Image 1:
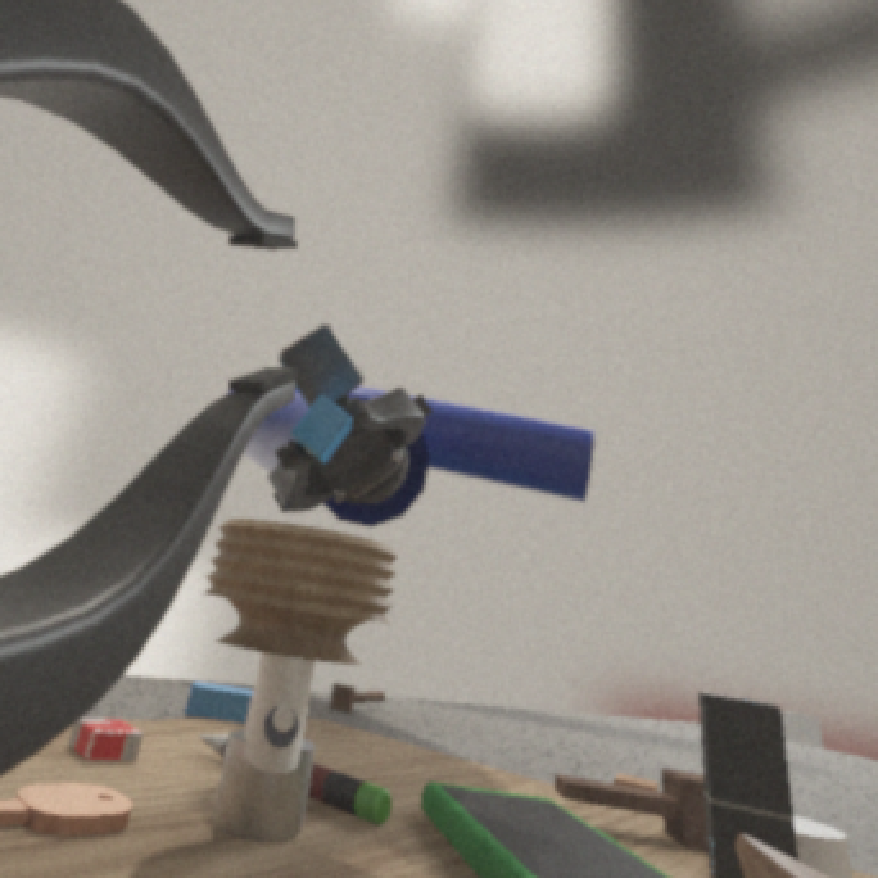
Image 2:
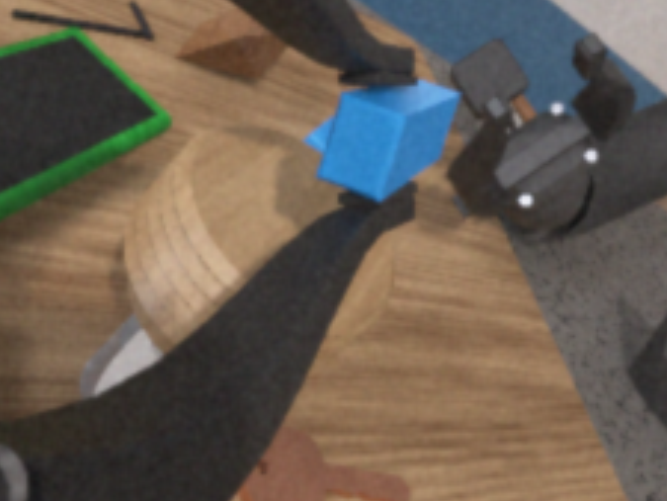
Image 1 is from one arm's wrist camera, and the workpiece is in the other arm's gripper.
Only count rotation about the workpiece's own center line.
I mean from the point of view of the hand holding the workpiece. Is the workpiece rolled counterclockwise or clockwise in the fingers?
Clockwise
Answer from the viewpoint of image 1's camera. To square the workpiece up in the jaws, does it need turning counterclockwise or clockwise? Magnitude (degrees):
19 degrees clockwise
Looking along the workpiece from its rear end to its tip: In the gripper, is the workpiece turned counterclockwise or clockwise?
Clockwise
